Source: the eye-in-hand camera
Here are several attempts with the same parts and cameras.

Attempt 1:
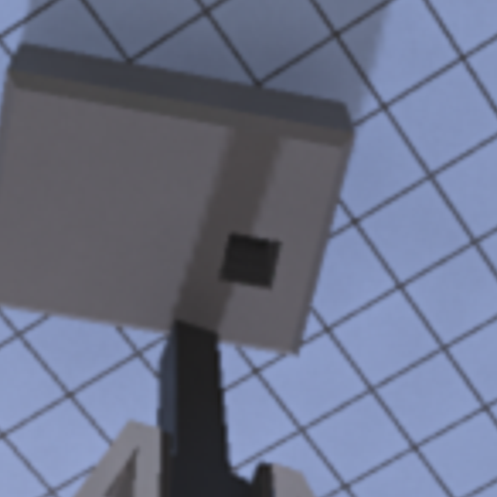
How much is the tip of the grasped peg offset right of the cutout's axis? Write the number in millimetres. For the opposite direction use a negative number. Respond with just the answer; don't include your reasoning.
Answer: -10.0

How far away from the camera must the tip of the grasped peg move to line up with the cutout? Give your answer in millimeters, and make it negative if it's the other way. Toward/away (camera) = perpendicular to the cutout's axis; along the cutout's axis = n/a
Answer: -13.8

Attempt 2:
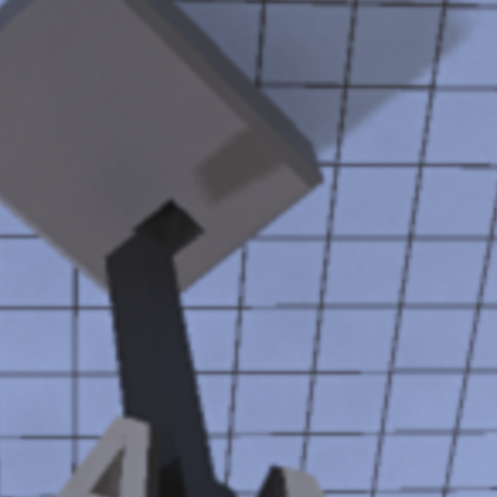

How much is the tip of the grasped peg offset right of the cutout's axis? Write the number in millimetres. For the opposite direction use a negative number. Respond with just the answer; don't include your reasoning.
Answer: -4.9

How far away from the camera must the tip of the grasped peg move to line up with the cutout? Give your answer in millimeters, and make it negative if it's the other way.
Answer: 0.8

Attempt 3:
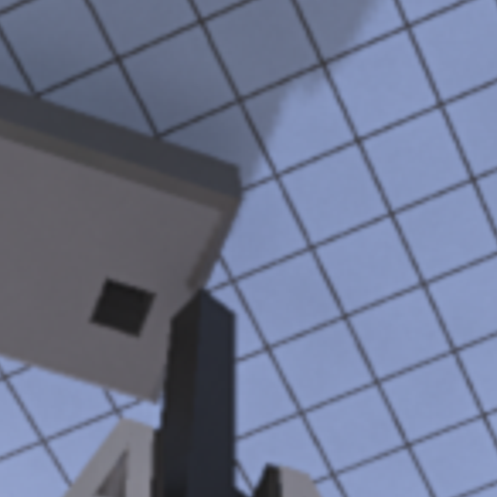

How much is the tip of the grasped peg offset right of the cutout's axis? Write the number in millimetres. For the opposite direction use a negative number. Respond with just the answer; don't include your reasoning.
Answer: 12.7

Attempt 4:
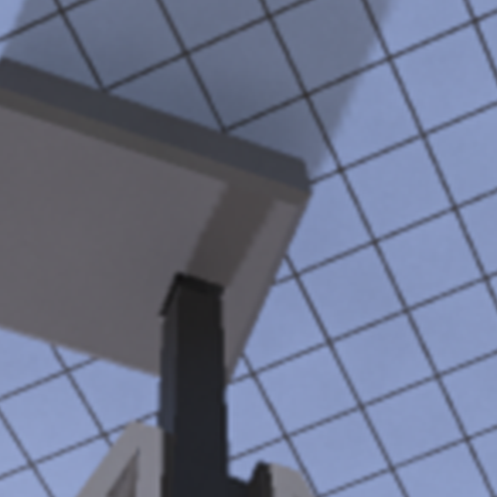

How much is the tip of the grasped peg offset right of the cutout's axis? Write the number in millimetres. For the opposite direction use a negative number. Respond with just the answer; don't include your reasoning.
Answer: 0.0

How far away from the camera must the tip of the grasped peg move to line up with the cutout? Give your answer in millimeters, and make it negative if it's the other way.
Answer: 0.0

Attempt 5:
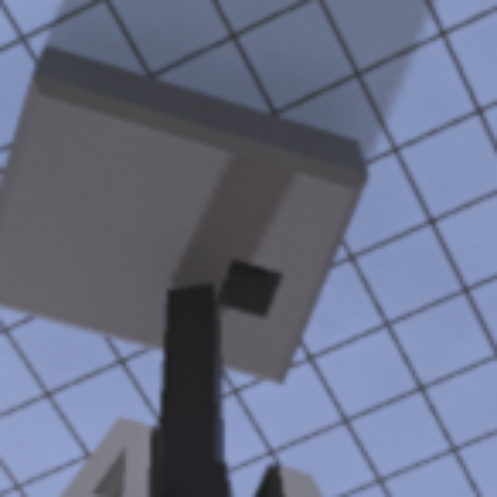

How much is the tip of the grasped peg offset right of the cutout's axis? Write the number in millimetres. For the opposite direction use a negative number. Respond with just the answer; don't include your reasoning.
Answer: -8.5

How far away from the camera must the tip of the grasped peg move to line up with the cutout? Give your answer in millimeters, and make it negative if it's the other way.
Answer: -2.4

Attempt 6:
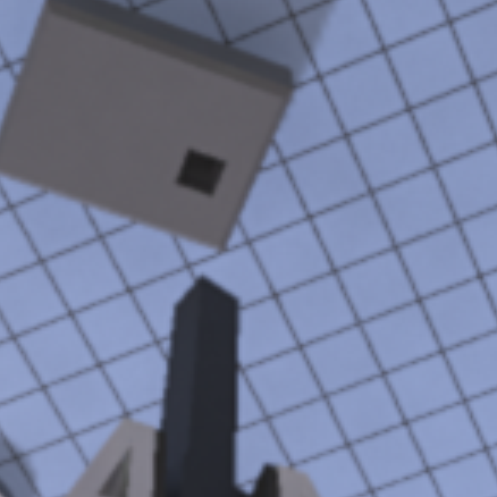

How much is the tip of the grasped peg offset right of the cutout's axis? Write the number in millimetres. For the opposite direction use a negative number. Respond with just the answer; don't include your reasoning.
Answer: 1.5

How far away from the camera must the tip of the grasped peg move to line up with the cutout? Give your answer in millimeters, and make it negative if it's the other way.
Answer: 3.3

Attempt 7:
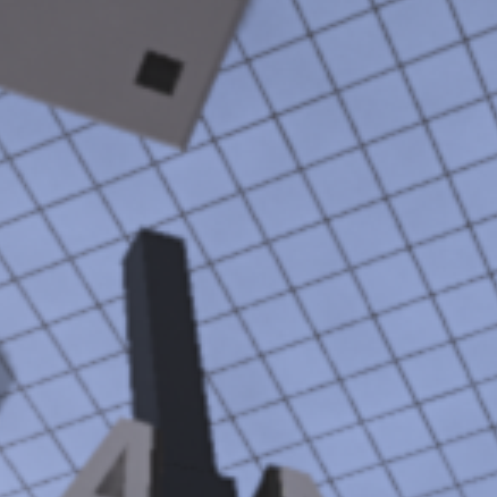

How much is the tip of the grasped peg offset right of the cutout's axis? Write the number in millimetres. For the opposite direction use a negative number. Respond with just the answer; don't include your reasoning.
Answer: 3.3

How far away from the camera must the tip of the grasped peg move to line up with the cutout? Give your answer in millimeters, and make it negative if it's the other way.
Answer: 0.8

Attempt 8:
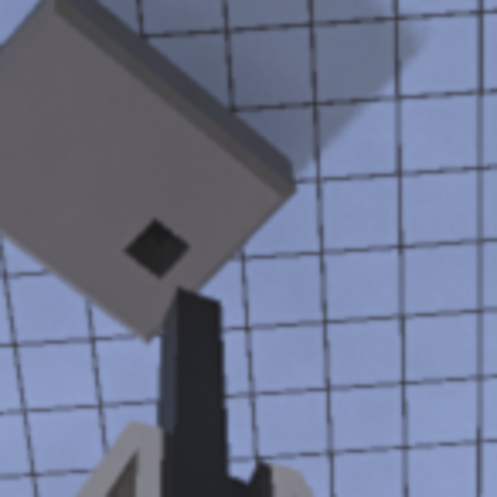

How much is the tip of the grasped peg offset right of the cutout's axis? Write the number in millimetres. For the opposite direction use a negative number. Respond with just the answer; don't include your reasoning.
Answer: 5.7

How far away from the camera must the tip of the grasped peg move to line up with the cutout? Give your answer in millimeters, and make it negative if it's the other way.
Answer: -1.6
